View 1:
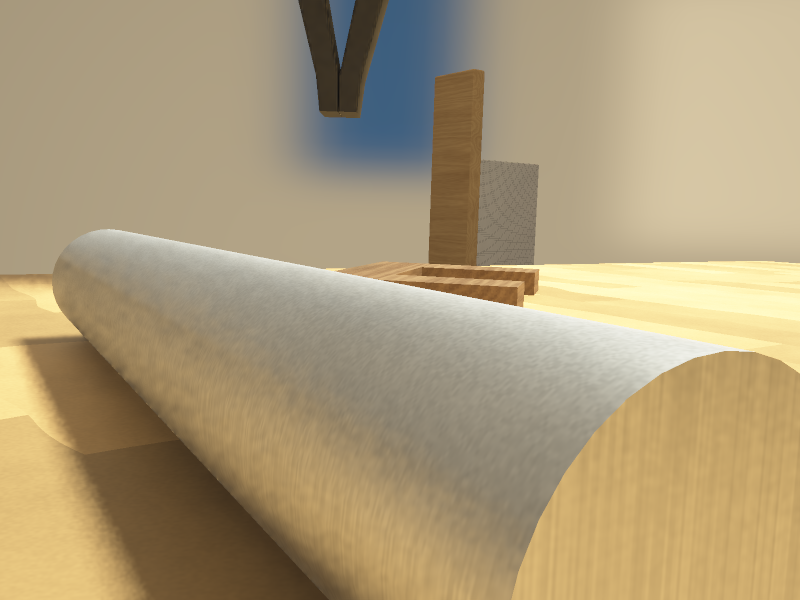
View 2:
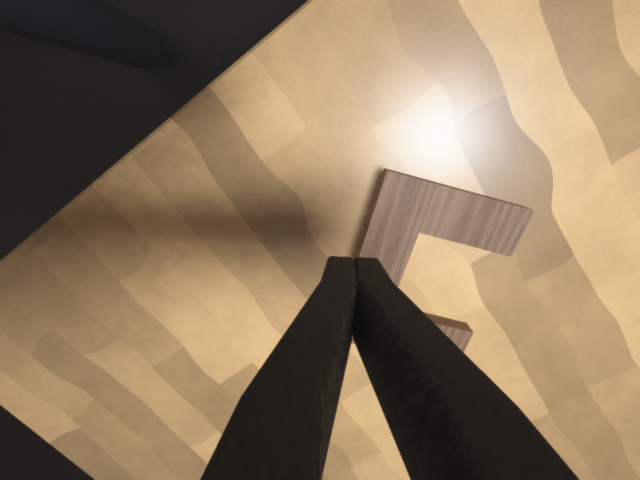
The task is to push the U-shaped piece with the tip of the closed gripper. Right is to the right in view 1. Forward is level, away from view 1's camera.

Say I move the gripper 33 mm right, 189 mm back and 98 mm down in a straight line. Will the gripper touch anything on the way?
Yes.
